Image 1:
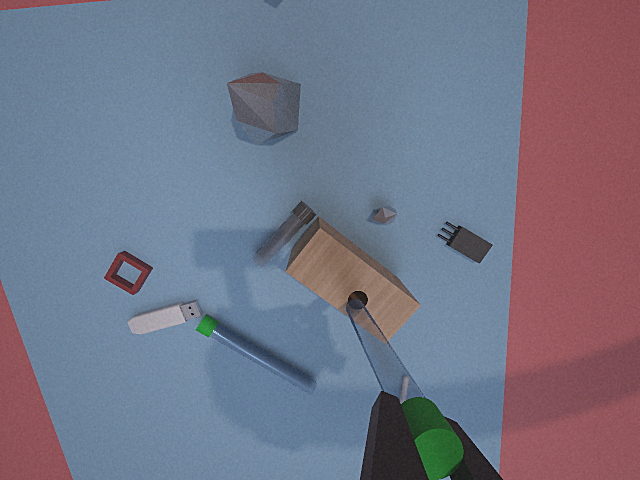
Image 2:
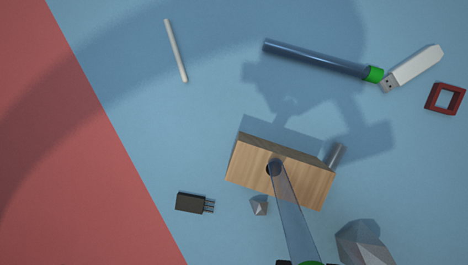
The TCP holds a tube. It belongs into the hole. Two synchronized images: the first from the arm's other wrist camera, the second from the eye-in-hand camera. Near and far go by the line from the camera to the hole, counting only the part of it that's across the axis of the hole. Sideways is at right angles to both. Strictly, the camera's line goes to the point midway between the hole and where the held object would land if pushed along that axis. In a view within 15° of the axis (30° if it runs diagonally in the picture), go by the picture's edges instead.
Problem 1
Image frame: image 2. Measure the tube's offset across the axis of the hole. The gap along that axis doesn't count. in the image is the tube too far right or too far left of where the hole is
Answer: too far right

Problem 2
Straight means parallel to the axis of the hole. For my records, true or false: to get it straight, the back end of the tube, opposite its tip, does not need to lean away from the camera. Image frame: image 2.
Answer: True

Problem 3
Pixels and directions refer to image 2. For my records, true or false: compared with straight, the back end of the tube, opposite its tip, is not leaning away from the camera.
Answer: False

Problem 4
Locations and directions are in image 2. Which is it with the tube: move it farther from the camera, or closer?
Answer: Move it farther from the camera, 3.6 mm.
